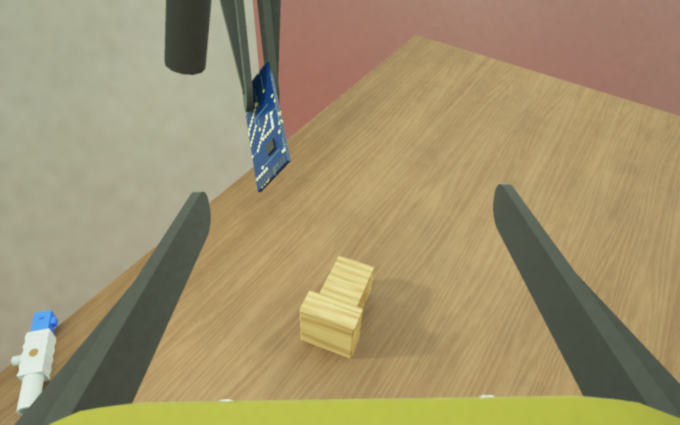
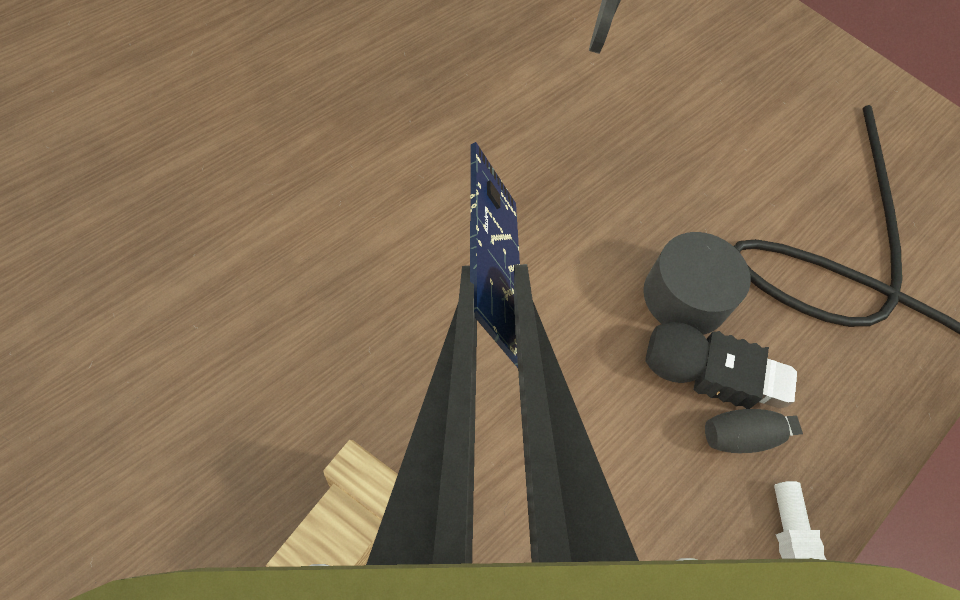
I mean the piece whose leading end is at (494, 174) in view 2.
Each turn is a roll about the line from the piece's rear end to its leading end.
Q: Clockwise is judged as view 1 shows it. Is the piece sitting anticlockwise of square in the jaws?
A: no

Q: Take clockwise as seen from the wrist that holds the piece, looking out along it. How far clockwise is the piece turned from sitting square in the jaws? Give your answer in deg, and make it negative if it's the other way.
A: -27

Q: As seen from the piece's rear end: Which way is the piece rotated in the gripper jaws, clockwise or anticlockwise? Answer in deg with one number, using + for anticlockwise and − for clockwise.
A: +27
